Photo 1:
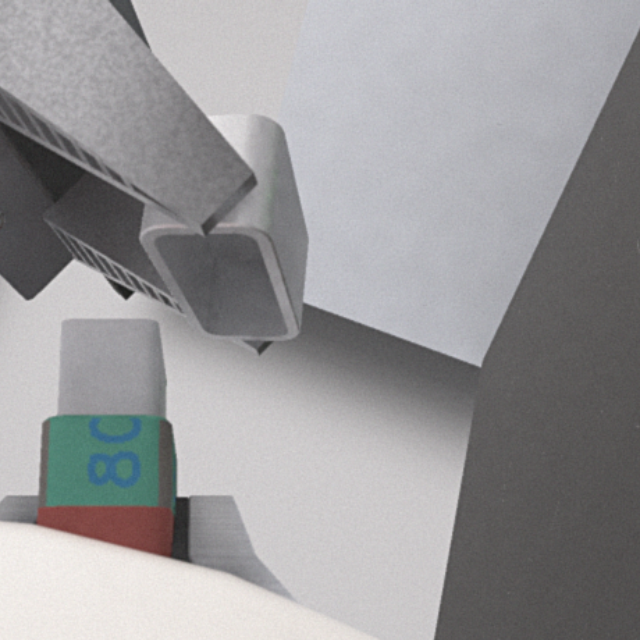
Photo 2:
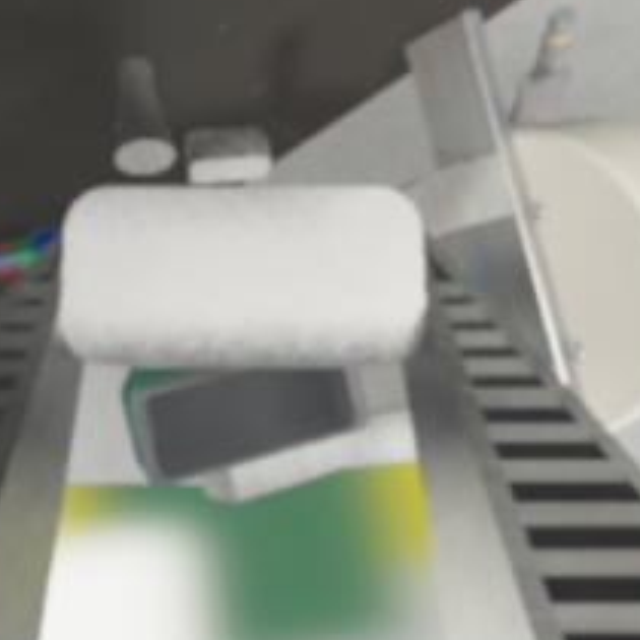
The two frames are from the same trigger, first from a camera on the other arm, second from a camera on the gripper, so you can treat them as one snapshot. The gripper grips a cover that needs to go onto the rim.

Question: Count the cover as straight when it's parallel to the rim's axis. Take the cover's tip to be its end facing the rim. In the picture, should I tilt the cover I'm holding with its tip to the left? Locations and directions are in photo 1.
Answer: No

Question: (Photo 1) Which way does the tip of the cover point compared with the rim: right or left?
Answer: Left

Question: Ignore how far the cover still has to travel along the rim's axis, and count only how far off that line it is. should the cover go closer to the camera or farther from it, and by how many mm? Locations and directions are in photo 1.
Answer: farther from the camera, 3 mm

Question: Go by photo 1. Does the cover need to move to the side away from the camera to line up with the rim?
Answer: Yes

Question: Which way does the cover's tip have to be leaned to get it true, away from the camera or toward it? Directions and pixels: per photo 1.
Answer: Away

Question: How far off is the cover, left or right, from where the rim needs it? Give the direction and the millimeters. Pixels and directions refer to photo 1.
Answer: 17 mm right
